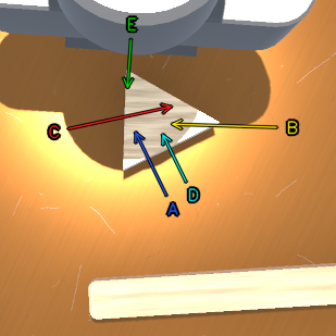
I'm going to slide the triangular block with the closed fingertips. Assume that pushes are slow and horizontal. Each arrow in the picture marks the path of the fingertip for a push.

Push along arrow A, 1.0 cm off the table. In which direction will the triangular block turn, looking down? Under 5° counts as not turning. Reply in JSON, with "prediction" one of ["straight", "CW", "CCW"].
{"prediction": "CW"}
